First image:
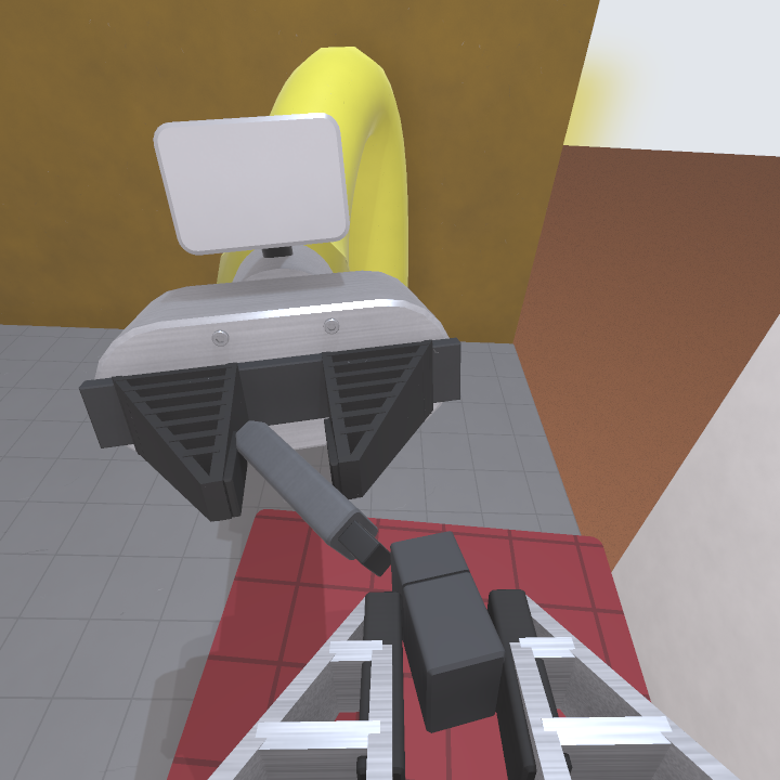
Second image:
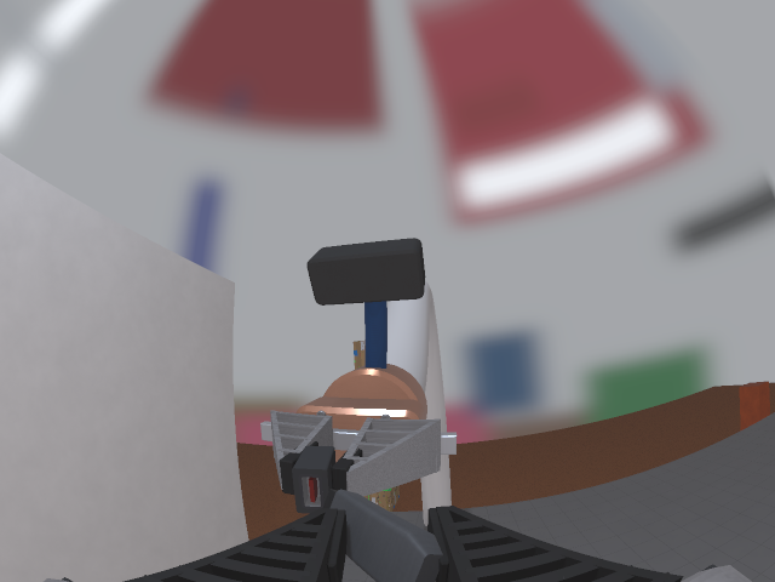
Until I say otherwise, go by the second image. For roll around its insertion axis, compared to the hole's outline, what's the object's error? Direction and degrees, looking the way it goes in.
Clockwise 26°
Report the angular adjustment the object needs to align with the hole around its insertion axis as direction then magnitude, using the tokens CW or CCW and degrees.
CCW 26
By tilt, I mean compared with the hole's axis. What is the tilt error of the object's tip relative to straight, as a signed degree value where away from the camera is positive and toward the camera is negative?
+18°
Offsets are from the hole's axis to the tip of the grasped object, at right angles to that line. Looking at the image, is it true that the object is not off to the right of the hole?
No
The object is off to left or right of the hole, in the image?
Right
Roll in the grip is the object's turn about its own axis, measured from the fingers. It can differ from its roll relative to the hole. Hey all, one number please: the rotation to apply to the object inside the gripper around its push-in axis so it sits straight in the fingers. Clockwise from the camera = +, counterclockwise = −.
-24°
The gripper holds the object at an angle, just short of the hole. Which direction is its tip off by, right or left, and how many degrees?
Left, 26 degrees
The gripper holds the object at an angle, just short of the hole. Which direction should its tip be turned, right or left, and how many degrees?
Right, 26 degrees
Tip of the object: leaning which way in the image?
Left
